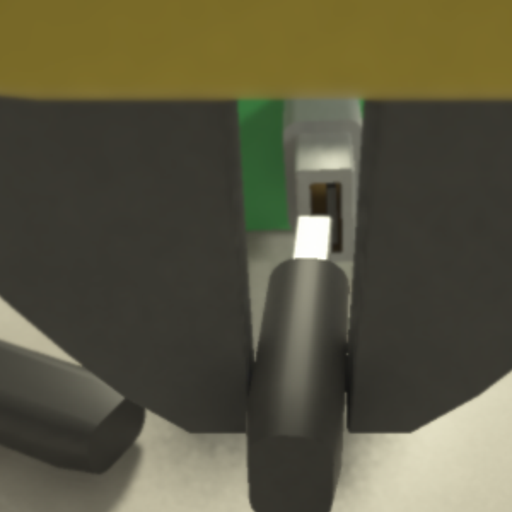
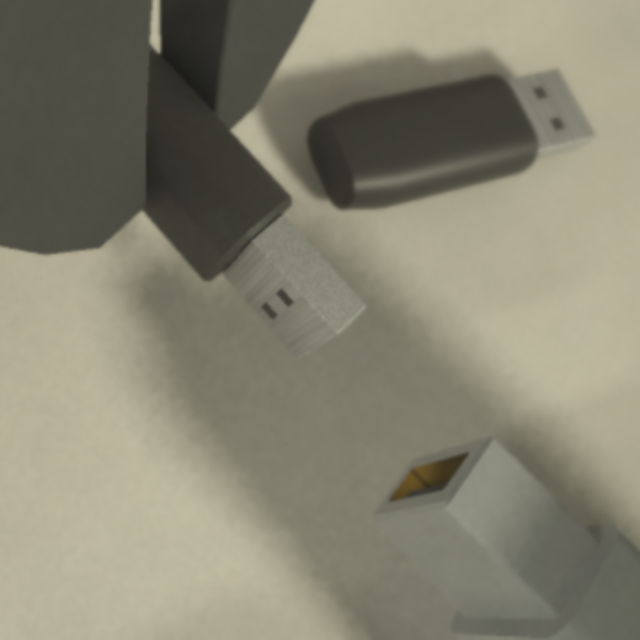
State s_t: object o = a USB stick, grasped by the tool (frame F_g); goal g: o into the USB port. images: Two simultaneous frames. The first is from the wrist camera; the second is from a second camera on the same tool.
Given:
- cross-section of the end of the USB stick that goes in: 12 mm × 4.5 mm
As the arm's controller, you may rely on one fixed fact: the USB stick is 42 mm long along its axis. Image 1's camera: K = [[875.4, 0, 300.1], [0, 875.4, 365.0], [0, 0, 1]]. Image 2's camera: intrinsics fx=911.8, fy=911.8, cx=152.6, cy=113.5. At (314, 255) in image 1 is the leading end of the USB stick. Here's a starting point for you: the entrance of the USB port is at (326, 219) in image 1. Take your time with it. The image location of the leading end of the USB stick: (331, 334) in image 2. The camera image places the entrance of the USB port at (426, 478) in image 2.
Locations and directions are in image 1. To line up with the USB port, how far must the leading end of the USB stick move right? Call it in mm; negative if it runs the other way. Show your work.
Tip at (314, 255), USB port at (326, 219)
Gap along the axis ≈ 16.4 mm
Pushed straight in, it lands at (312, 196)
Its miss has a component of 13.1 px left
Scale that way ≈ 6.6 px/mm
Offset = 13.1 / 6.6 = 2.0 mm
Answer: 2.0
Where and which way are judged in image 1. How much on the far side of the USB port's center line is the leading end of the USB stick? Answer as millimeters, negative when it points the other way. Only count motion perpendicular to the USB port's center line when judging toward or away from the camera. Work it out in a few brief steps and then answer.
Image 1: tip at (314, 255), USB port at (326, 219)
Image 2: tip at (331, 334), USB port at (426, 478)
Let g be the gap along the axis, d the offset away from image 1's camera, and s the offset to the right in image 1
s ≈ -2.0 mm
In image 1 it looks 4.8 mm out along the axis: 0.5 g + 0.87 d + 0.01 s = 4.8
In image 2 it looks 15.1 mm out along the axis: 0.97 g + 0.23 d - 0.11 s = 15.1
Solving: g = 16.2 mm, d = -3.8 mm
Answer: -3.8
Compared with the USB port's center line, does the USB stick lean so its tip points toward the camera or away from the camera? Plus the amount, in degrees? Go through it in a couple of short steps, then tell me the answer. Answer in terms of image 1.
Tip at (314, 255)
30 mm back along its center line: (298, 402)
If it were straight, that would be at (318, 402)
The difference has a component of 0.9 px toward the camera
At about 6.85 px/mm, that's 0.9 / 6.85 = 0.1 mm
Its rear end leans asin(0.1 / 30) = 0° that way
Answer: 0°
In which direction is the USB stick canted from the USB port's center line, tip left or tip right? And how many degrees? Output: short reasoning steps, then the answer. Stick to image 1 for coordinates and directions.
Tip at (314, 255)
30 mm back along its center line: (298, 402)
If it were straight, that would be at (318, 402)
The difference has a component of 19.4 px left
At about 9.16 px/mm, that's 19.4 / 9.16 = 2.1 mm
Its rear end leans asin(2.1 / 30) = 4° that way, so its tip points right
Answer: right, 4°
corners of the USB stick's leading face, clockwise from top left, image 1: (297, 215), (331, 216), (329, 292), (297, 291)
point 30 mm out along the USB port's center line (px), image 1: (332, 338)
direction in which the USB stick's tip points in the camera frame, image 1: [0.07, -0.63, 0.77]
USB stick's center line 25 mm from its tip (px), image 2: (167, 151)
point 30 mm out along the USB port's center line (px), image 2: (210, 262)
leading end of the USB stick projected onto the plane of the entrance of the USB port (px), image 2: (456, 458)
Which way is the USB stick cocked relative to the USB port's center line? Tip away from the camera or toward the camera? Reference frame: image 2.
toward
